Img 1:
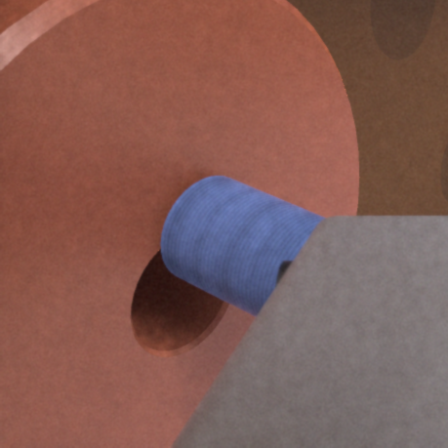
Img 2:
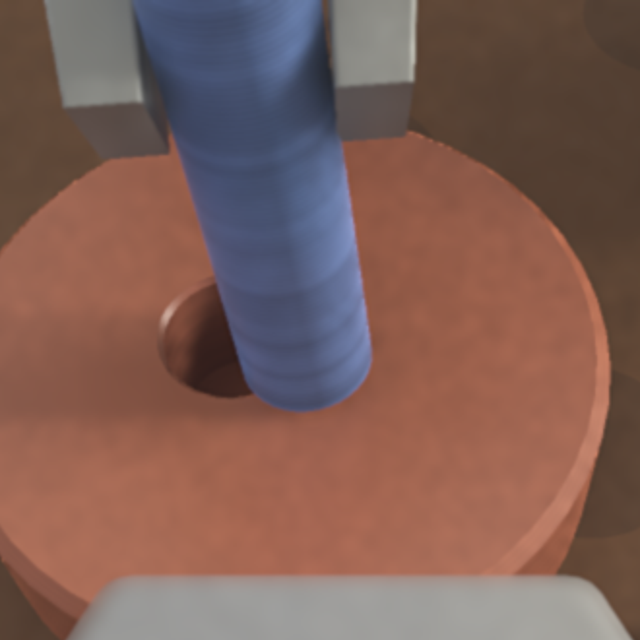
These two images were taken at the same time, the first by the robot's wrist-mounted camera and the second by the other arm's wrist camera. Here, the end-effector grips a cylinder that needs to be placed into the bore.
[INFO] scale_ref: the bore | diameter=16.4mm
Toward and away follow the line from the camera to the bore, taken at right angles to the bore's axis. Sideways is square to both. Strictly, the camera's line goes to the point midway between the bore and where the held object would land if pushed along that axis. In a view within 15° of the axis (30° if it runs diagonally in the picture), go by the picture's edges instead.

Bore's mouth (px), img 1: [187, 293]
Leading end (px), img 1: [206, 227]
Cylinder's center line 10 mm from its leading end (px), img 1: [262, 253]
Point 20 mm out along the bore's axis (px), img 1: [304, 342]
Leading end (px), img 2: [306, 357]
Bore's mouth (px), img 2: [234, 333]
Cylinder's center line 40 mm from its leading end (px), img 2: [243, 67]
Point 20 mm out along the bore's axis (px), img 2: [210, 212]
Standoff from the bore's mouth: 1 mm
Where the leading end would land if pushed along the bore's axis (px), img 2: [307, 361]
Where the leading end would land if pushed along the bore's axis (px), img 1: [202, 226]

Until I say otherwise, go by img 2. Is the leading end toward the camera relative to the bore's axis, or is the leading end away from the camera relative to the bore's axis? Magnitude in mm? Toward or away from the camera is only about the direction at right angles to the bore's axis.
Toward, 5 mm

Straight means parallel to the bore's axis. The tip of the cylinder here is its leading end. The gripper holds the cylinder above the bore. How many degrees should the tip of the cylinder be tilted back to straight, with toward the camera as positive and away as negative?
-2°

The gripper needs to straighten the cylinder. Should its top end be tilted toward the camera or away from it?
toward

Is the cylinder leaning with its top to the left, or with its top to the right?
Top to the left

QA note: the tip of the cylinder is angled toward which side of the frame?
Right
